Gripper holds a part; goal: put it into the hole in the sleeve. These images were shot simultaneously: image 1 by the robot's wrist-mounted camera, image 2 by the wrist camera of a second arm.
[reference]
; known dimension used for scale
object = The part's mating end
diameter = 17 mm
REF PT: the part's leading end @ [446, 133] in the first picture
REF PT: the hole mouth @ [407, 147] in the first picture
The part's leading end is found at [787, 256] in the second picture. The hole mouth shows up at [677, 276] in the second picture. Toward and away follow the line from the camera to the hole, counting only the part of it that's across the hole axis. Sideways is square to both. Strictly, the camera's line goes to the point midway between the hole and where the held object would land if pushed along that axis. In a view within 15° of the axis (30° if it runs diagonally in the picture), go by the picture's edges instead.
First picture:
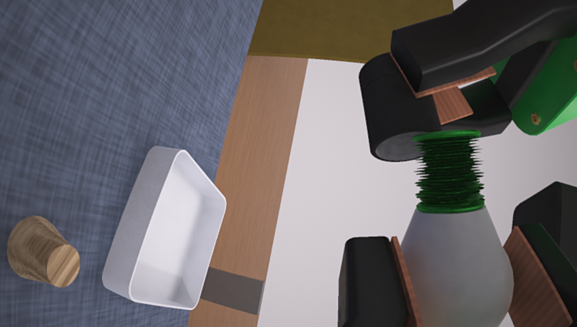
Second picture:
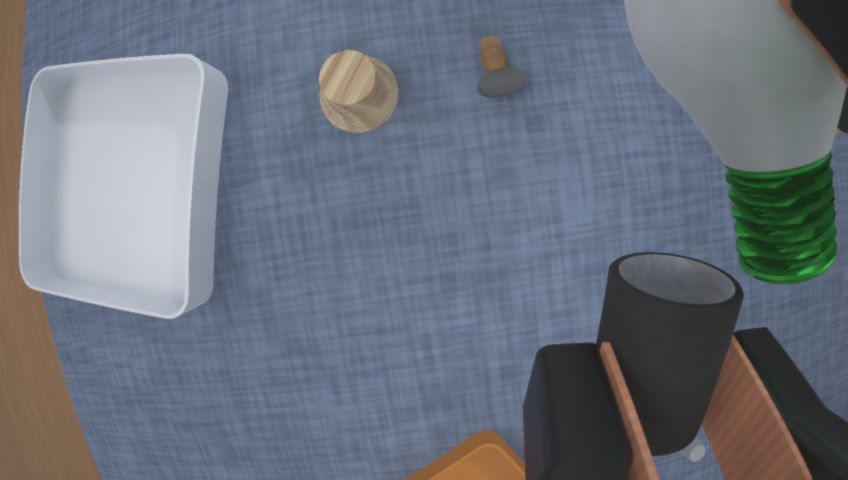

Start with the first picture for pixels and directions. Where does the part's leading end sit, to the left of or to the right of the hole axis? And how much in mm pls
10.5 mm right
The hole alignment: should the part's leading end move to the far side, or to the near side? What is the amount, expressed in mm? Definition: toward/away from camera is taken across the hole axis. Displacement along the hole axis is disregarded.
14.6 mm to the far side
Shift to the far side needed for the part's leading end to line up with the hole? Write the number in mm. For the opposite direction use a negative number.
14.6
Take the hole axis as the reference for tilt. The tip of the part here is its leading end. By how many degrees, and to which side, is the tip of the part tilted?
8° to the right
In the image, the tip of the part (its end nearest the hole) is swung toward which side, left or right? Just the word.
right
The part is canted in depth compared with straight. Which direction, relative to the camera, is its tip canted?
Toward the camera
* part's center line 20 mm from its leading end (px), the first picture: [450, 220]
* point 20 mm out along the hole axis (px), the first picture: [418, 217]
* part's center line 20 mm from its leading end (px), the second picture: [772, 128]
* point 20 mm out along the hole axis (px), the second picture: [697, 141]
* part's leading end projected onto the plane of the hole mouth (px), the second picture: [779, 286]
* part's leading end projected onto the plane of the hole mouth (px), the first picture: [441, 114]
